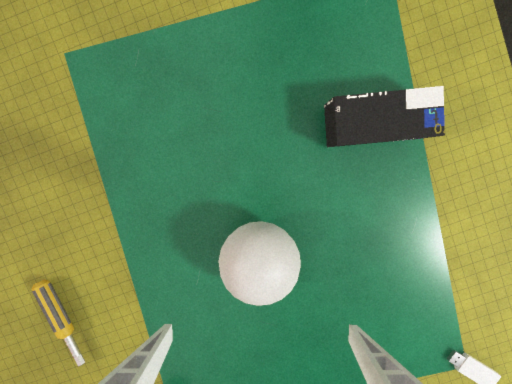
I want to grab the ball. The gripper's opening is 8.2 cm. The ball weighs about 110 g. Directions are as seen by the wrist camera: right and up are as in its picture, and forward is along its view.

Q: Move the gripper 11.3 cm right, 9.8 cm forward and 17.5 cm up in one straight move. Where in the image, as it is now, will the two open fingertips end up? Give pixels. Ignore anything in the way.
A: (350, 53) and (455, 52)

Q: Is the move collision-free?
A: Yes.

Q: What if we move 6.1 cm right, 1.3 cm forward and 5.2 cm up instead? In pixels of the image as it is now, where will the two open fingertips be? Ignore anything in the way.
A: (299, 218) and (461, 218)

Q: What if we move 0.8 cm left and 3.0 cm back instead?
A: (129, 369) and (352, 370)

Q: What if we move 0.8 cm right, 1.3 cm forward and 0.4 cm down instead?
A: (195, 328) and (357, 329)

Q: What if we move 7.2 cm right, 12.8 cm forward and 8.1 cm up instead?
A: (292, 174) and (386, 174)

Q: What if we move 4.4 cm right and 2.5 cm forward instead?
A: (265, 311) and (416, 311)

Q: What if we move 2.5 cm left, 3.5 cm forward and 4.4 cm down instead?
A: (146, 380) and (287, 381)

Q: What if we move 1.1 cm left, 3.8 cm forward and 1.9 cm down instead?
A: (172, 334) and (310, 335)

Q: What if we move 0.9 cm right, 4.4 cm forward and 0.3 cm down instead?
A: (206, 303) and (341, 303)
